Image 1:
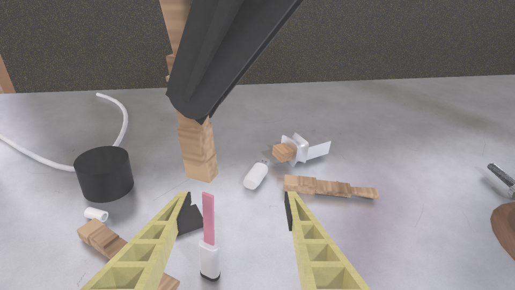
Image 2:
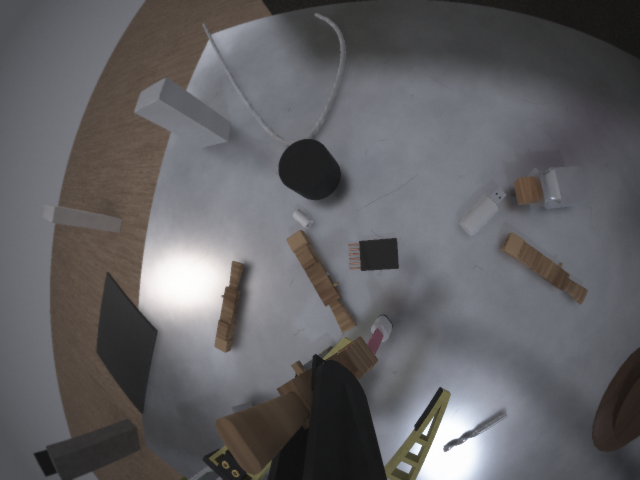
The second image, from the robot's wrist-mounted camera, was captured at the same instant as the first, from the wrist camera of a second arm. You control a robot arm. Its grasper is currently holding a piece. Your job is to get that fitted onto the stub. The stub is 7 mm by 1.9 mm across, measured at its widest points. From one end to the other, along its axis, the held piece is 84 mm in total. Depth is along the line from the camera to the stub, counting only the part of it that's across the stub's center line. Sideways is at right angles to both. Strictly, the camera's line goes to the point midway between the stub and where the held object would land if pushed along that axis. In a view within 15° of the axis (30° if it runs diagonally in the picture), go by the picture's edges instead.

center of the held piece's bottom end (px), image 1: (202, 175)
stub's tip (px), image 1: (207, 193)
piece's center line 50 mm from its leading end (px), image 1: (187, 80)
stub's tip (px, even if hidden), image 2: (369, 351)
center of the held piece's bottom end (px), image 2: (362, 353)
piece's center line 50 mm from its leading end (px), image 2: (315, 392)
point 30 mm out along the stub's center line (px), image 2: (357, 373)
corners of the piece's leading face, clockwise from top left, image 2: (345, 346), (360, 335), (379, 360), (363, 370)
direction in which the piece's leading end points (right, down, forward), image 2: [0.41, 0.16, 0.90]
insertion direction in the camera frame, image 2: [0.33, 0.10, 0.94]
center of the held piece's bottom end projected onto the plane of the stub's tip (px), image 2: (366, 346)
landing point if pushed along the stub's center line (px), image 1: (203, 192)
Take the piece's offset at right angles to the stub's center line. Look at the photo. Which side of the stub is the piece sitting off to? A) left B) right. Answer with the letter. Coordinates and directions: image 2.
A
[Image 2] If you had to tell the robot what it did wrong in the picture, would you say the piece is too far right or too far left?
I'd say it's too far left.
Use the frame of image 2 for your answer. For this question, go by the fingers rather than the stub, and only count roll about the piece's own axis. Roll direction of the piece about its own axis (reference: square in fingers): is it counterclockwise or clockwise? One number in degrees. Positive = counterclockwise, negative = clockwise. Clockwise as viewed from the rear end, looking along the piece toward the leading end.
0
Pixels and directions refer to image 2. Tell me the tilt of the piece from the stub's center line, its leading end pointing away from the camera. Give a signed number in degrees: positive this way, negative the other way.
1
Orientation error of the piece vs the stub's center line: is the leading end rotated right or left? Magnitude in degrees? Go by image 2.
right, 6°
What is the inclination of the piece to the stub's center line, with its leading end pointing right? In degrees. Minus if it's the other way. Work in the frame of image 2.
6
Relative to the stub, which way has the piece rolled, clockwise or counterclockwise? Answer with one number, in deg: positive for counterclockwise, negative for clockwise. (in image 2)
1
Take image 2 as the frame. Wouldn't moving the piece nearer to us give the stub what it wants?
No
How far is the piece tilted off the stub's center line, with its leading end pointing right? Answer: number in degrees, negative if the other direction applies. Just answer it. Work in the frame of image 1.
5
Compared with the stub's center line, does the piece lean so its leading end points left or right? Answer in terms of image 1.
right
